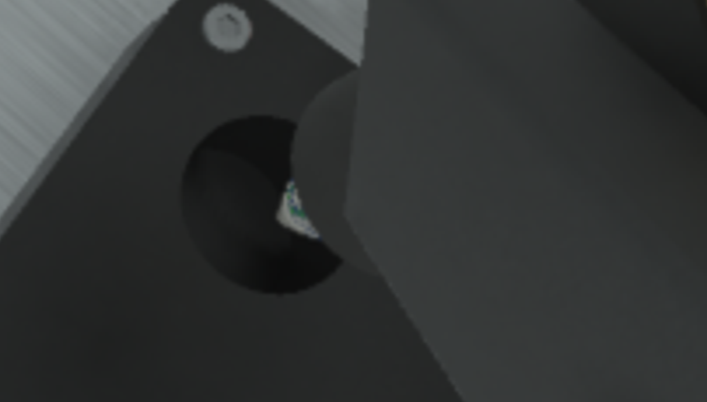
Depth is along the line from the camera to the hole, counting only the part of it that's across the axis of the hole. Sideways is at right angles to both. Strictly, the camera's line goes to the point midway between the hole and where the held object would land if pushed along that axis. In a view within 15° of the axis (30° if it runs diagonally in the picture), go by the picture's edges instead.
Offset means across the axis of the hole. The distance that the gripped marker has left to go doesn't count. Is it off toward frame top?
No
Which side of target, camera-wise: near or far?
Near.
